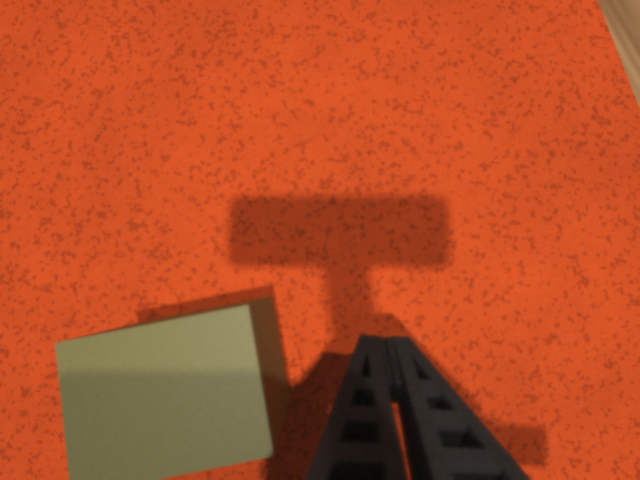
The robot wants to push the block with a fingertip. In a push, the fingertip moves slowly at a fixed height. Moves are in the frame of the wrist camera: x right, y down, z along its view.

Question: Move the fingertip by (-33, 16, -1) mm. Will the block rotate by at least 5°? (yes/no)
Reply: yes
